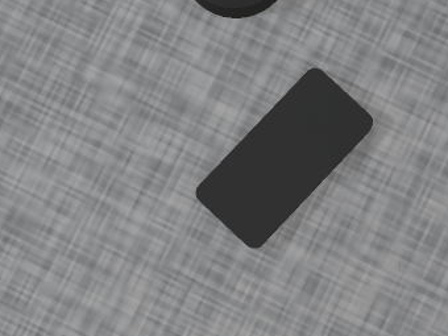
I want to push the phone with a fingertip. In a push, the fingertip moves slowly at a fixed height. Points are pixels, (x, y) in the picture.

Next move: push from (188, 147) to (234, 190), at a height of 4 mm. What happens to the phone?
It slides, and turns counterclockwise by about 20° (seen from above).
